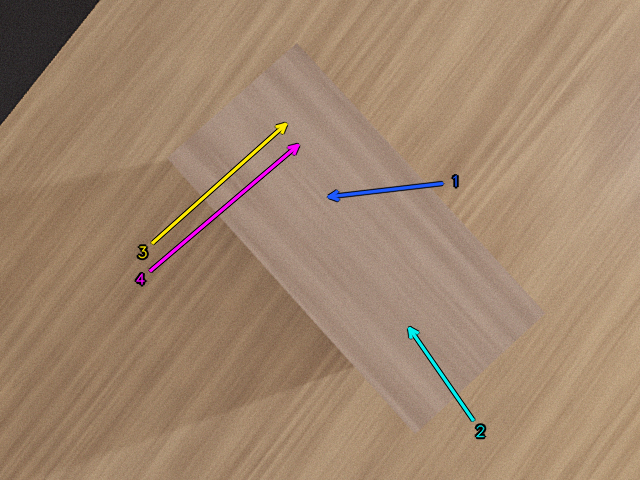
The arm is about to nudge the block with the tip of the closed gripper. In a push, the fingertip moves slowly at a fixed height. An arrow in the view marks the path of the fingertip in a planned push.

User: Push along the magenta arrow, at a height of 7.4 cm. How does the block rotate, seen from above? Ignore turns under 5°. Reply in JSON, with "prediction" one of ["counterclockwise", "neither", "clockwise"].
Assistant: {"prediction": "clockwise"}
